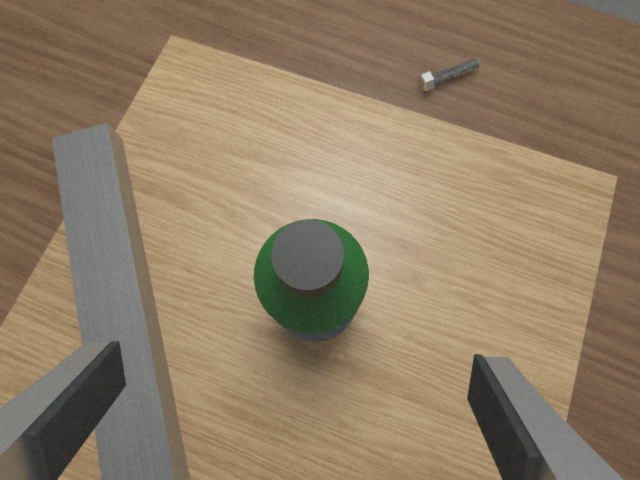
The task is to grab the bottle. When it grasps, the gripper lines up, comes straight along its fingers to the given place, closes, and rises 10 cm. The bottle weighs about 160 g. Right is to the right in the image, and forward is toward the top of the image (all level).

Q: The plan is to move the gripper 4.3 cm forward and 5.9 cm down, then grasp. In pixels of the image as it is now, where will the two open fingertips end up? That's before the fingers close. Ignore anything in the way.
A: (194, 267) and (418, 274)

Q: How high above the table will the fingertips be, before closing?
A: 8.8 cm

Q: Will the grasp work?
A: Yes.

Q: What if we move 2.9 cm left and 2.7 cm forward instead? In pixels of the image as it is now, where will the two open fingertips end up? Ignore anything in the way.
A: (43, 276) and (367, 287)

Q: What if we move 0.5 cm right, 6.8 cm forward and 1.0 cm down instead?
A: (173, 172) and (455, 179)

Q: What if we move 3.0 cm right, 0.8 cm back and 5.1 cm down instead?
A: (251, 384) and (505, 394)

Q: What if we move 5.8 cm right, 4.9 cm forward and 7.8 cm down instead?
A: (319, 263) and (525, 269)

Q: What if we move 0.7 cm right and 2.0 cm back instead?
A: (139, 433) and (502, 448)

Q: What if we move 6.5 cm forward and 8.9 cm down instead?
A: (214, 240) and (404, 245)

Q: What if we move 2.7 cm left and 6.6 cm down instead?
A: (134, 363) and (362, 371)
